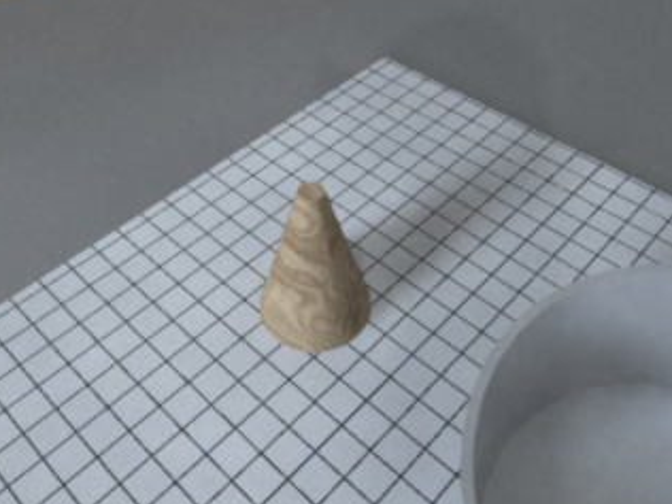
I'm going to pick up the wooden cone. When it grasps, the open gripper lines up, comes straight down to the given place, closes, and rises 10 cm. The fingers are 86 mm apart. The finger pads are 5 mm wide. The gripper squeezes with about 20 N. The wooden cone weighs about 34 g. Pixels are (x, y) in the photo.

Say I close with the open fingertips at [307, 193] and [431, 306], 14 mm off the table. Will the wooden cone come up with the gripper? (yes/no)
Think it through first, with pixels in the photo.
Way in: clear.
Between the pads: nothing. They close 8 mm to the side of it.
Answer: no
